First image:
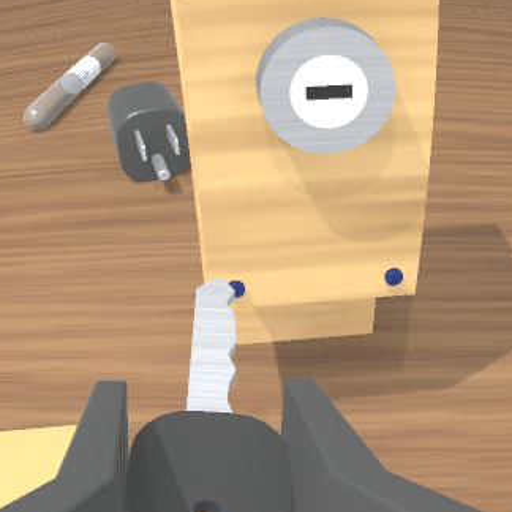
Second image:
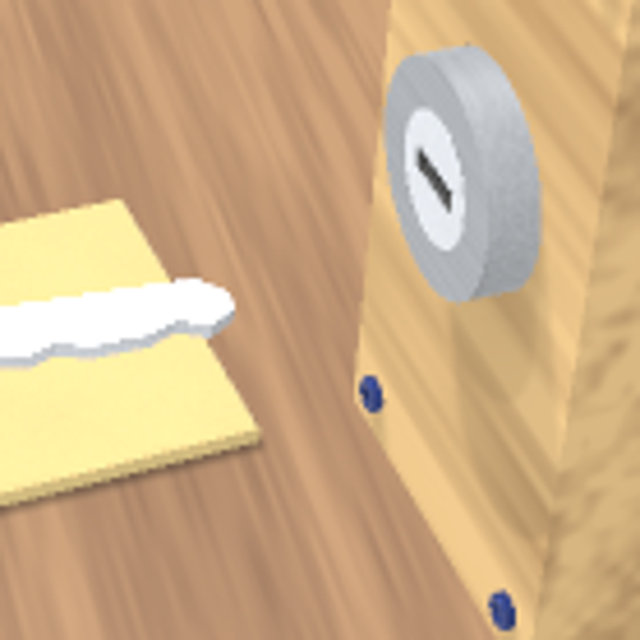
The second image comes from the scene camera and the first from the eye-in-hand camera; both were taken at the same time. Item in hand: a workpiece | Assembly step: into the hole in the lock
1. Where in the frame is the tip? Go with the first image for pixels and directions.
(218, 284)
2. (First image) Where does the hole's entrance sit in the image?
(329, 92)
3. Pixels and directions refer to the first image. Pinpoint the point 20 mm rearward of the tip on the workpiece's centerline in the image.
(214, 361)
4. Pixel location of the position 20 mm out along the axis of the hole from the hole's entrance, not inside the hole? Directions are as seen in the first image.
(357, 141)
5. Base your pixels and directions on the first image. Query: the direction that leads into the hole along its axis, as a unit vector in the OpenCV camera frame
[0.03, -0.68, 0.73]
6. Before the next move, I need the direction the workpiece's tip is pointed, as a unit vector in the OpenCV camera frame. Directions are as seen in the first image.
[0.11, -0.69, 0.71]
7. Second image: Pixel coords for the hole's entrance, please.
(434, 179)
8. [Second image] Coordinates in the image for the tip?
(231, 307)
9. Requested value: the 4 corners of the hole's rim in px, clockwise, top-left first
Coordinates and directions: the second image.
(418, 143), (452, 193), (450, 214), (416, 165)
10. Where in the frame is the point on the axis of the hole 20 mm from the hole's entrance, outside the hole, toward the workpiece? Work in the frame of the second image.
(235, 218)
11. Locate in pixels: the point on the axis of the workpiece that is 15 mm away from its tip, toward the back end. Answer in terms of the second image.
(91, 328)
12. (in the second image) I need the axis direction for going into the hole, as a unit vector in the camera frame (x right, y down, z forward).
[0.92, -0.18, 0.36]
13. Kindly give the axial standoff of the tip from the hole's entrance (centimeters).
1.08 cm
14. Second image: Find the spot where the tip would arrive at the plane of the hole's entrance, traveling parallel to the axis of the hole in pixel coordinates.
(325, 287)
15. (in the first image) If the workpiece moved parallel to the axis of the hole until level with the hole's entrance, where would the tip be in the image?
(214, 250)
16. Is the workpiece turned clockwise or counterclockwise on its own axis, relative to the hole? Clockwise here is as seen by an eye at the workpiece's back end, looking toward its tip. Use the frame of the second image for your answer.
Clockwise
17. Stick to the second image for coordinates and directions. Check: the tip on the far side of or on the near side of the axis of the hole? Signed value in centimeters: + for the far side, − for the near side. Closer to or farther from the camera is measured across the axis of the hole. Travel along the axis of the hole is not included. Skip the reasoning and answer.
3.66
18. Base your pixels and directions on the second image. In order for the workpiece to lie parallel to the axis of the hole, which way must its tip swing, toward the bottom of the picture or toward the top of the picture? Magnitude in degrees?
Up, 3°
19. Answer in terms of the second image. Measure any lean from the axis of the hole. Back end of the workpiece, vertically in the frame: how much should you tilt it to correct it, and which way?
3°, down
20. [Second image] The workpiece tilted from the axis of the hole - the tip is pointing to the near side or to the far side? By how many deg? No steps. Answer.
Near side, 4°
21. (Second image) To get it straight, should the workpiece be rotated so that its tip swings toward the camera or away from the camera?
Away from the camera
